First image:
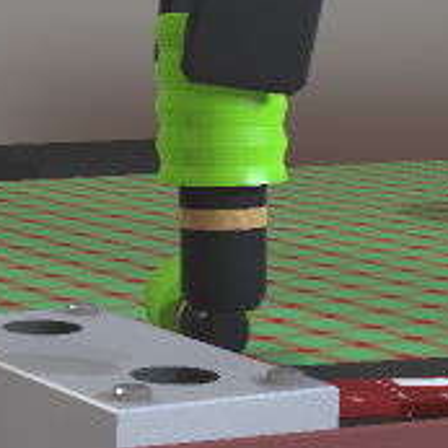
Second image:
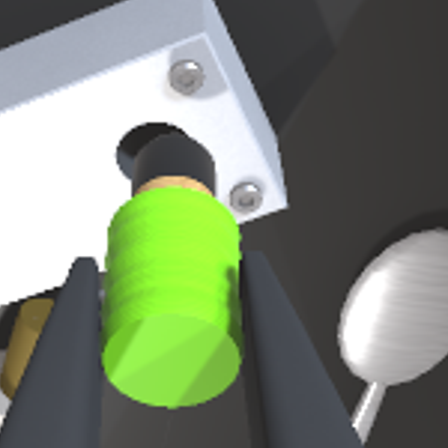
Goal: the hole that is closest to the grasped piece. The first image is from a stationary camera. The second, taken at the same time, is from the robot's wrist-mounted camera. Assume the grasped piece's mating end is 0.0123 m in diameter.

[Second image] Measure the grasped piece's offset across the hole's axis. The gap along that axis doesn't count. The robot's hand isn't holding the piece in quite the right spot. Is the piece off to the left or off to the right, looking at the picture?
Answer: It's off to the right.

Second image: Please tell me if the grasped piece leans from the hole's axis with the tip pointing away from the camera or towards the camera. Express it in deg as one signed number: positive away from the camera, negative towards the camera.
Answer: -2

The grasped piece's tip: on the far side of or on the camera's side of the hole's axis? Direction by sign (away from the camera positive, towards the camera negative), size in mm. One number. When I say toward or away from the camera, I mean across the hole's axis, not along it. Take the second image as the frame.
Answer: -6.3

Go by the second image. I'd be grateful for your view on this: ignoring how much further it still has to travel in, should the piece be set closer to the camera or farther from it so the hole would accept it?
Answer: farther

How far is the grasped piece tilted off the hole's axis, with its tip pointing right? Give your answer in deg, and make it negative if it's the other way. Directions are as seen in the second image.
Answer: 2

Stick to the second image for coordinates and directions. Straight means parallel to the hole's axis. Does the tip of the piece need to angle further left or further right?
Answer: Further left
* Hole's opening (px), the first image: [174, 375]
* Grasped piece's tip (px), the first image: [224, 307]
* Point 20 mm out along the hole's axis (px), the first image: [178, 236]
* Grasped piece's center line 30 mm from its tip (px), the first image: [221, 95]
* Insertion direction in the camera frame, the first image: [-0.02, 0.99, 0.16]
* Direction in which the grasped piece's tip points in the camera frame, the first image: [0.02, 0.99, 0.13]
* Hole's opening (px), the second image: [155, 155]
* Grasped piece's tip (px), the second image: [174, 159]
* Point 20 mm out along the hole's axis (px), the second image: [157, 233]
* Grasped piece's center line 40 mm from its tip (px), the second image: [171, 354]
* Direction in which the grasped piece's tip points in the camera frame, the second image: [0.01, -0.58, 0.81]
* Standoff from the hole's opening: 10.3 mm
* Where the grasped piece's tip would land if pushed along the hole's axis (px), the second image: [172, 122]
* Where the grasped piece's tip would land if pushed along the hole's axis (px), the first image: [221, 379]
